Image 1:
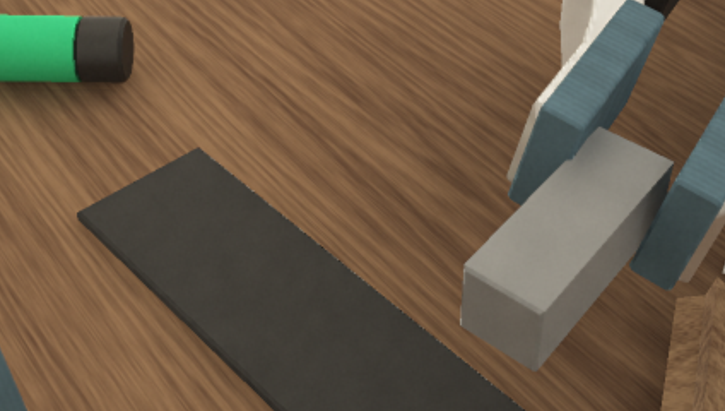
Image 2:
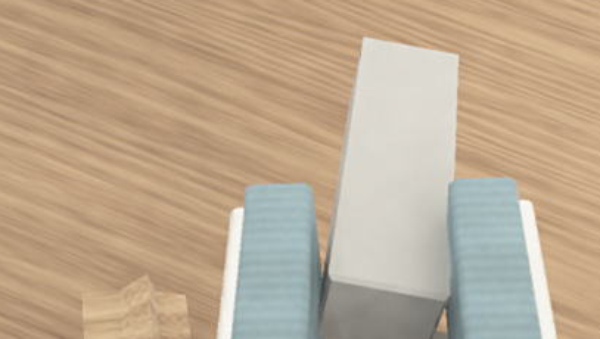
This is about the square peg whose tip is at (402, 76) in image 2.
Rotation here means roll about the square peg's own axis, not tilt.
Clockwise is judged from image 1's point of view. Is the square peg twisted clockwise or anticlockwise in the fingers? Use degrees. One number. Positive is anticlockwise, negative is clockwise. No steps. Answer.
+11
